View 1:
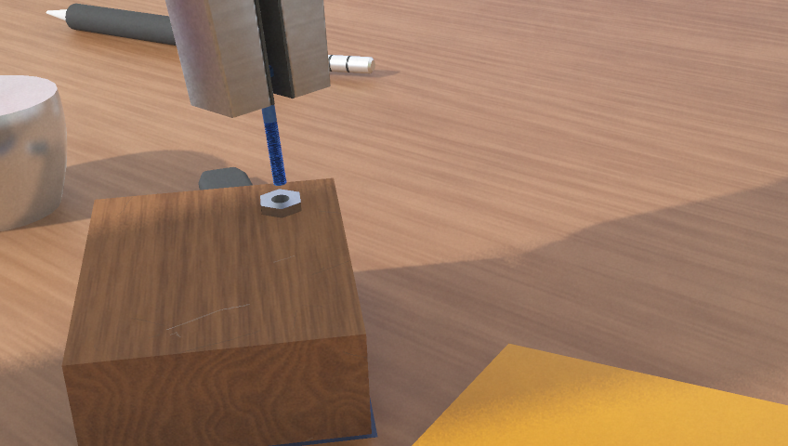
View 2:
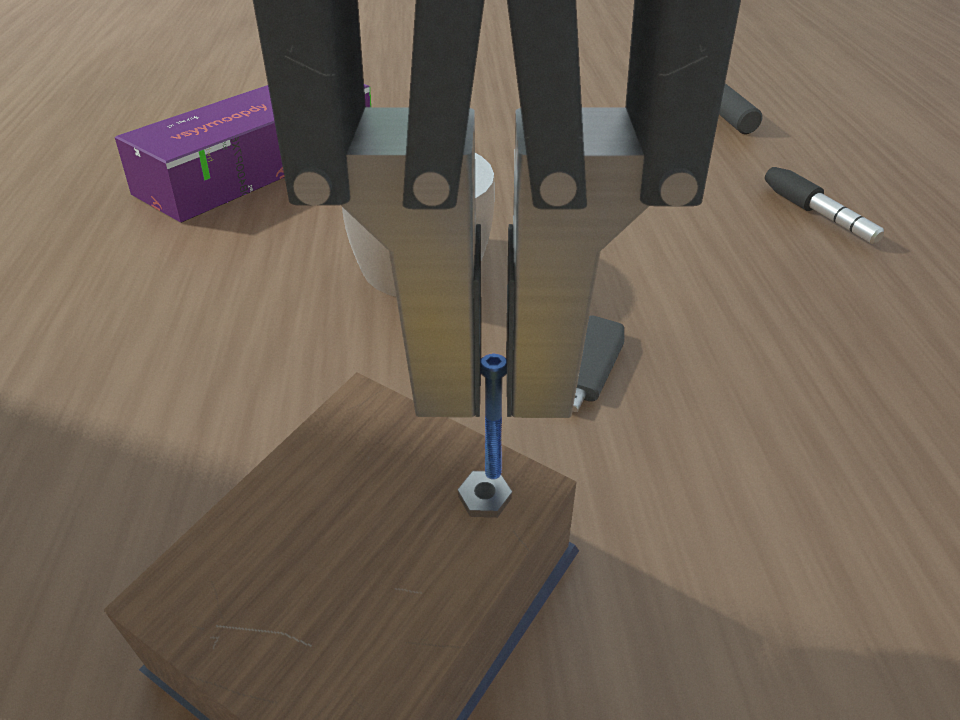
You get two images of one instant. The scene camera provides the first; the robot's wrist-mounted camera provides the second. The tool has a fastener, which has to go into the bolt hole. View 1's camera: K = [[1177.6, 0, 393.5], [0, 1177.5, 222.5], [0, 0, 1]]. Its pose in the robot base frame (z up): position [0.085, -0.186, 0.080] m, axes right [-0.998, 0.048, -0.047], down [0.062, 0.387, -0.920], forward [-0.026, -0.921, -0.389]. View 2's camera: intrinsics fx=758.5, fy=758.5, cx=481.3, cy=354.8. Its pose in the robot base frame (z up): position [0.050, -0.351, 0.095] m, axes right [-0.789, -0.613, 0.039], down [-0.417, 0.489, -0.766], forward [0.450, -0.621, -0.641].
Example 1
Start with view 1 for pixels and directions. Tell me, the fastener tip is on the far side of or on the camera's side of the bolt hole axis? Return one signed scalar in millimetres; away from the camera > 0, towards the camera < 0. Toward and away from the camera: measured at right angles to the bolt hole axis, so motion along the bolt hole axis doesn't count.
2.4
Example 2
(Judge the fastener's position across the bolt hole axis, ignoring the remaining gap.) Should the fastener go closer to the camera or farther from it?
Closer
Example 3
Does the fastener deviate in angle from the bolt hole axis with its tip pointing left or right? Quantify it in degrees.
right, 4°
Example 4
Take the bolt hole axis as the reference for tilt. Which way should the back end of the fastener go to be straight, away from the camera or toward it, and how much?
Toward the camera, 6 degrees.
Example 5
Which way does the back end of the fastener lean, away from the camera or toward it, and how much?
Away from the camera, 6 degrees.
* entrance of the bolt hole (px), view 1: [280, 198]
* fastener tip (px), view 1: [280, 183]
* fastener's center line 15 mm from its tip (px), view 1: [269, 118]
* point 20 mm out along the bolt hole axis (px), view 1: [272, 114]
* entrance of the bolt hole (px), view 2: [484, 490]
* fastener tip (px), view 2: [493, 474]
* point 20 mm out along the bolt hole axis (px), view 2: [483, 419]
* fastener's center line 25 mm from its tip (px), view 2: [493, 367]
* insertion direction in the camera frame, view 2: [0.01, 0.71, 0.70]
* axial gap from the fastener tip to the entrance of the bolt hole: 2.5 mm
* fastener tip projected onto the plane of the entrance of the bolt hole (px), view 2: [493, 482]
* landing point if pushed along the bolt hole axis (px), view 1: [281, 193]
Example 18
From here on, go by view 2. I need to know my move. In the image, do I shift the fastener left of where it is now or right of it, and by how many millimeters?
Left of it, 1.6 mm
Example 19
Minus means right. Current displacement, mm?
-1.6 mm
